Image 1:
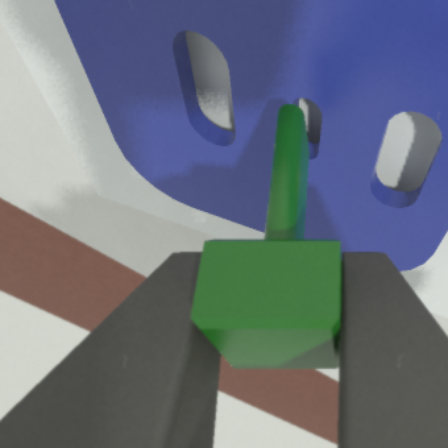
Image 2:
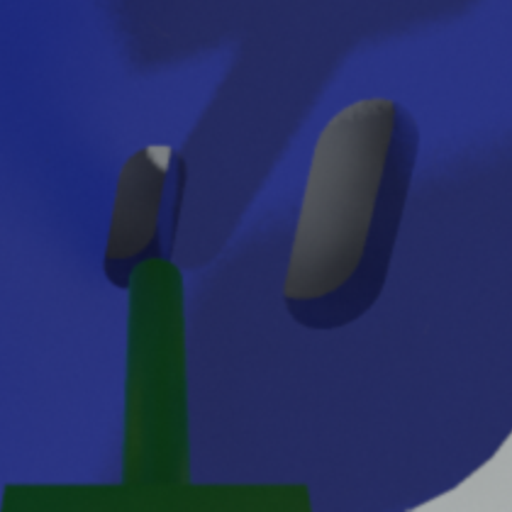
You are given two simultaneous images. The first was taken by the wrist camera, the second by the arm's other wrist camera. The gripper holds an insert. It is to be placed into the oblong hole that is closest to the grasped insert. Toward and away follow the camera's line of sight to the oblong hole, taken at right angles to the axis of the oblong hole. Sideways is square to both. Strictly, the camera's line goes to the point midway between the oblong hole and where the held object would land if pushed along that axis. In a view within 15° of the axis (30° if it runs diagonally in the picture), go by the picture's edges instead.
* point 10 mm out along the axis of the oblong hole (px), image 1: (287, 164)
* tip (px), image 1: (294, 133)
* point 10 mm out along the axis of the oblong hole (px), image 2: (178, 283)
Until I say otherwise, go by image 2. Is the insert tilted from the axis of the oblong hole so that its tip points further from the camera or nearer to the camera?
further
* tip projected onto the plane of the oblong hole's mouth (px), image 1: (308, 107)
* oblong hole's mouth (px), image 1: (305, 130)
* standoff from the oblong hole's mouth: 8 mm
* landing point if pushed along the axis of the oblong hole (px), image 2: (132, 273)
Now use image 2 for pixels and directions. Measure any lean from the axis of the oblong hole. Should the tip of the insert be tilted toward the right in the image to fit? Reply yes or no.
no
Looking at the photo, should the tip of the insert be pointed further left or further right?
It should be pointed further left.
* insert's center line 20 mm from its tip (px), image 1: (287, 222)
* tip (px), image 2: (156, 323)
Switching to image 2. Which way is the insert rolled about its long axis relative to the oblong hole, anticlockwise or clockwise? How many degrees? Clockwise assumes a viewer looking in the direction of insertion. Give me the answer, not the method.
anticlockwise, 9 deg
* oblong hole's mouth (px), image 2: (145, 219)
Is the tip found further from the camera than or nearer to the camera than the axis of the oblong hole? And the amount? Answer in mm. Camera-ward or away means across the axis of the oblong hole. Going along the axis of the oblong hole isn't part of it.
further, 5 mm
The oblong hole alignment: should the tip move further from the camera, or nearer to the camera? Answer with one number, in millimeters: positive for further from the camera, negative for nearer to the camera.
-5
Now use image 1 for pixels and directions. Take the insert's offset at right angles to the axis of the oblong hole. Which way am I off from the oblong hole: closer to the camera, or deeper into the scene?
Closer to the camera.
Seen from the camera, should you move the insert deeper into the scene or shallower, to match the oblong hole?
Deeper
